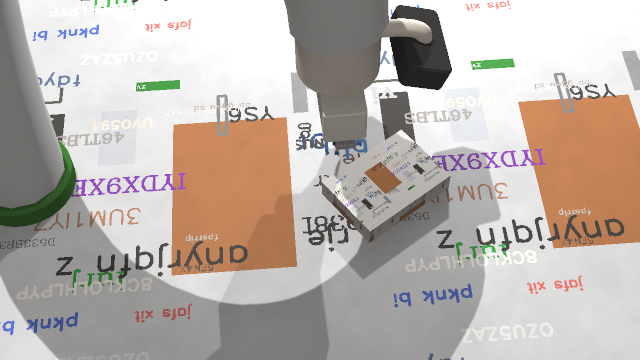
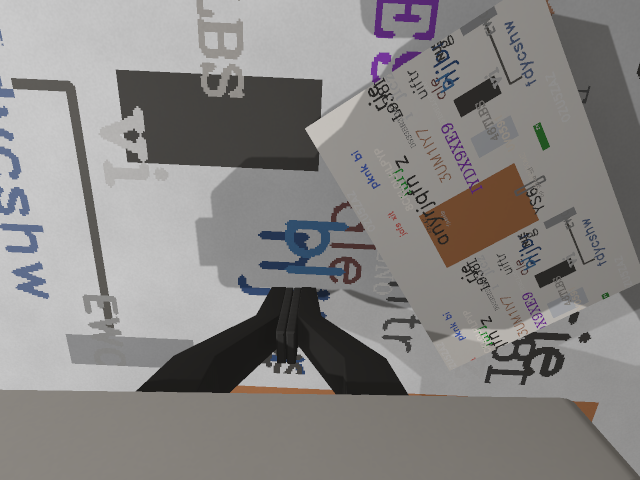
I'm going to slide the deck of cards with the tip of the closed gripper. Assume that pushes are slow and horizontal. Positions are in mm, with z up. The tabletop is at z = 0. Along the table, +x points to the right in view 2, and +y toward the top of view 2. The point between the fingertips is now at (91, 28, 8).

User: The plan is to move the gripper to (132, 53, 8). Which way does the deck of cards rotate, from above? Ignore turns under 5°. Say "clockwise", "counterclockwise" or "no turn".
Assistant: no turn
